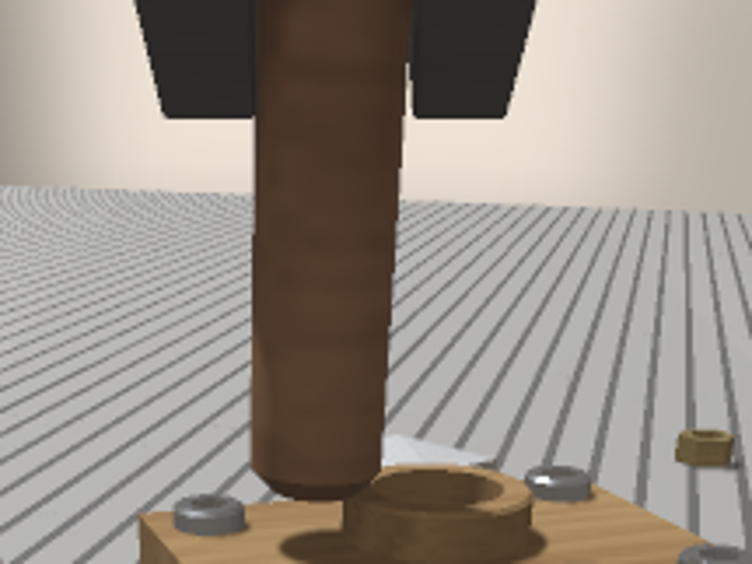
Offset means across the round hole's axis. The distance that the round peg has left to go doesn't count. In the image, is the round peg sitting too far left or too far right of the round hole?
Left

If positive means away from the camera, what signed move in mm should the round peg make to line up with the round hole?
+3.2 mm

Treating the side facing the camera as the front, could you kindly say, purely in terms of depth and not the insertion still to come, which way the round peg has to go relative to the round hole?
Toward the back

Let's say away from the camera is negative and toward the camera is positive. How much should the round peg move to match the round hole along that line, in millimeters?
-3.2 mm
